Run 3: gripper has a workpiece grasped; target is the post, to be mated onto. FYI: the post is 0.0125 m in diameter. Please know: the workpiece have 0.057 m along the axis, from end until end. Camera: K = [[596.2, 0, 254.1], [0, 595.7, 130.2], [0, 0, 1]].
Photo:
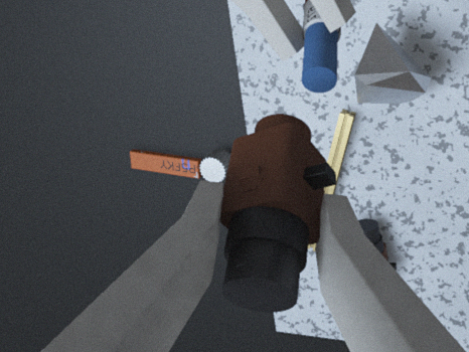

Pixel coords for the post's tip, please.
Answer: [319, 80]

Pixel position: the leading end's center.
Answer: [283, 132]

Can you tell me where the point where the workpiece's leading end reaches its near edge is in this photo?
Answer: [283, 113]

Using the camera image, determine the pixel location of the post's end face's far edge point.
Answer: [317, 93]

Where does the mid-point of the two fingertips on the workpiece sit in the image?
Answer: [270, 217]

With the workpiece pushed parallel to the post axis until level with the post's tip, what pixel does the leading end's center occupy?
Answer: [288, 77]

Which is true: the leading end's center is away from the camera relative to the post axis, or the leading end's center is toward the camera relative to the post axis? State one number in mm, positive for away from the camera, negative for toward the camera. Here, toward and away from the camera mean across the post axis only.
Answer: -0.3

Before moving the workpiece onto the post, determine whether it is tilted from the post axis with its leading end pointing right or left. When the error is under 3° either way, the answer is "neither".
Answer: neither

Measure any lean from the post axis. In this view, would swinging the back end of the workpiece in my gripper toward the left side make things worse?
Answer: Yes

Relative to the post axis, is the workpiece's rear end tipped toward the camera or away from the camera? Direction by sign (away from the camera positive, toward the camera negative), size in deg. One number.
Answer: 2

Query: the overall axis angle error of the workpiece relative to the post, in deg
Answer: 3°
